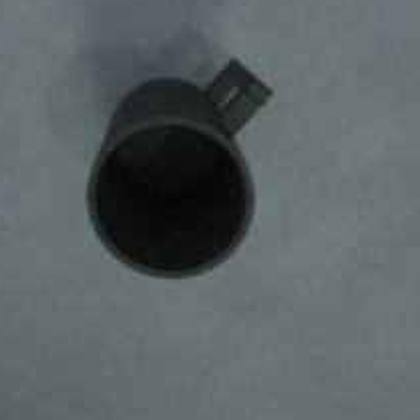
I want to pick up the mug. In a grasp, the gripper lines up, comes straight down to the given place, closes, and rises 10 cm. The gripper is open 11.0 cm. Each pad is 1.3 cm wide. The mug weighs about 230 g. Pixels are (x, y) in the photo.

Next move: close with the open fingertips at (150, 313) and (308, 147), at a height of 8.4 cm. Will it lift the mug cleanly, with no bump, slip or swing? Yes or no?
No
